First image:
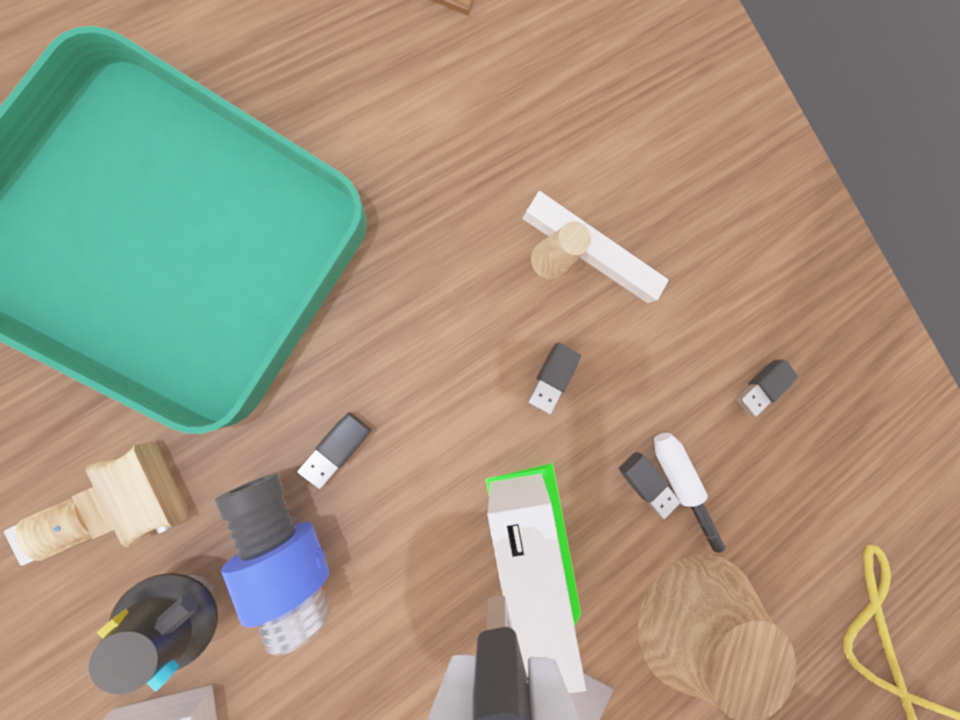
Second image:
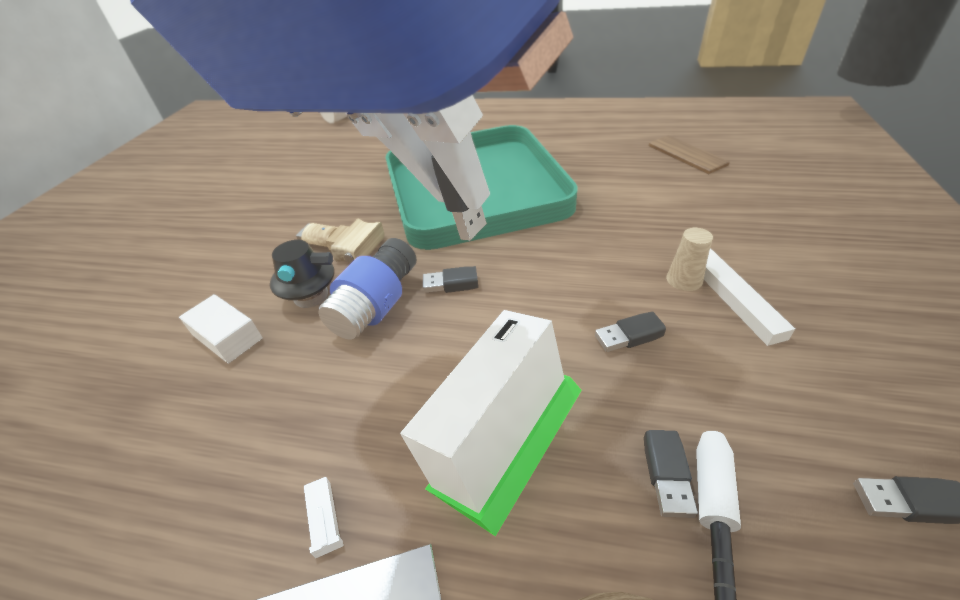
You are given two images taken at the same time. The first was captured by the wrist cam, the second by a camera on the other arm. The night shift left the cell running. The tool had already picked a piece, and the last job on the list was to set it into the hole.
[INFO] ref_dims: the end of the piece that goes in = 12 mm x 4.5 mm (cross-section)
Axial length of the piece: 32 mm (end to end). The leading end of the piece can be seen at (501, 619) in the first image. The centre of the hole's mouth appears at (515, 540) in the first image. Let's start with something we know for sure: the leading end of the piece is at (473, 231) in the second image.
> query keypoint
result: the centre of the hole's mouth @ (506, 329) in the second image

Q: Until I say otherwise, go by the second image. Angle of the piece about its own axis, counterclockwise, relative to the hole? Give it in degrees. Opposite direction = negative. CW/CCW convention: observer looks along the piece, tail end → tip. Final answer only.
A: 3.1
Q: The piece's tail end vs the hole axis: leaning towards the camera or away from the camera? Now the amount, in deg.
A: 0.4 degrees towards
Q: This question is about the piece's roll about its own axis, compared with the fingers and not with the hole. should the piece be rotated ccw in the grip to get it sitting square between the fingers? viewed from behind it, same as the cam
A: no
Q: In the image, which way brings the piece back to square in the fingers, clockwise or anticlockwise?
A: clockwise
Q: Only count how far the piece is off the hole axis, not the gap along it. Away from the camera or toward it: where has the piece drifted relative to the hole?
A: Away from it
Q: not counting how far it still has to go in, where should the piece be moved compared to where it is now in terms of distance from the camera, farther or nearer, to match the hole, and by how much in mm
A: nearer, 5 mm
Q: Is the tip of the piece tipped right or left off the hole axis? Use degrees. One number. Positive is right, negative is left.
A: -0.2
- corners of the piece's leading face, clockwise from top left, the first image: (487, 598), (504, 594), (516, 640), (499, 643)
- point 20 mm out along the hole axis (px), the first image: (517, 571)
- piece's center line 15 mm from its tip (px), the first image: (502, 668)
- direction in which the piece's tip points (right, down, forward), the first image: [0.06, -0.01, 1.00]
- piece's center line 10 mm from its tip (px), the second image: (466, 207)
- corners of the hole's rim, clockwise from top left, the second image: (509, 319), (518, 321), (503, 340), (493, 338)
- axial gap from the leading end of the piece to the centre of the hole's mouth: 0.046 m
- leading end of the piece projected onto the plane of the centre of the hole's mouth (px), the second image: (501, 322)
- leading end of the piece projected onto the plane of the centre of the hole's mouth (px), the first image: (502, 533)
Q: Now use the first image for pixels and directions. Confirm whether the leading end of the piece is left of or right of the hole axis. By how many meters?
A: 0.005 m left
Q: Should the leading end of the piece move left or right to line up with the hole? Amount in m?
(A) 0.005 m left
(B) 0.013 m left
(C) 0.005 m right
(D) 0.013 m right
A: C
